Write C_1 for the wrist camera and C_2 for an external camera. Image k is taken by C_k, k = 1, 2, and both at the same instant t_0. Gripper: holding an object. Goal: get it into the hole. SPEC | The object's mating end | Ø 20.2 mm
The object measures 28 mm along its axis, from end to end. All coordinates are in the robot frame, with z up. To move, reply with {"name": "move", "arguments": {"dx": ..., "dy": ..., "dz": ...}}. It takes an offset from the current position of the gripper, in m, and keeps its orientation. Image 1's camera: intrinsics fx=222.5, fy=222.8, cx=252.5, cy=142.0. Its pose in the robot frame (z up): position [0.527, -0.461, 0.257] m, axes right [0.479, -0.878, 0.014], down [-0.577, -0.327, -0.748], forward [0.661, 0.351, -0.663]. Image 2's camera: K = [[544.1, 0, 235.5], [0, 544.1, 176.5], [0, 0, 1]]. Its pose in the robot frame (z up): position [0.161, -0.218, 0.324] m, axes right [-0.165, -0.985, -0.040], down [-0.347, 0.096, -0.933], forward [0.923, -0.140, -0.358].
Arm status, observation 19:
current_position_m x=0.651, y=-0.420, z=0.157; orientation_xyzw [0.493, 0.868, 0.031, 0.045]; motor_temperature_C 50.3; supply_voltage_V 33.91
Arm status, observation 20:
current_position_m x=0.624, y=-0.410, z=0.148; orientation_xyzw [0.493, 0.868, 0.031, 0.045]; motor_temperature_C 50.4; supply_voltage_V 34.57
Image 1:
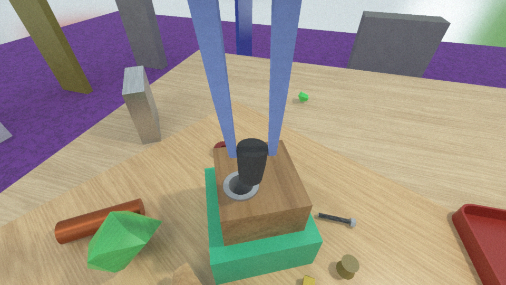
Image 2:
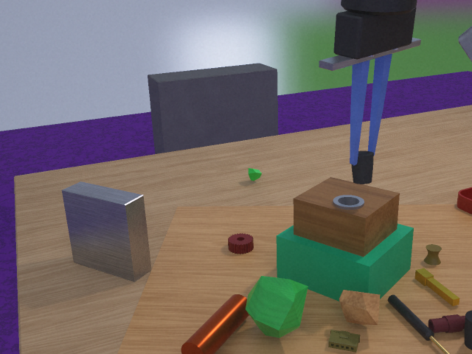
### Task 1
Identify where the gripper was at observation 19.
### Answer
x=0.651, y=-0.420, z=0.157

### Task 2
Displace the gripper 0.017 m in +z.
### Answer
{"name": "move", "arguments": {"dx": 0.000, "dy": 0.000, "dz": 0.017}}
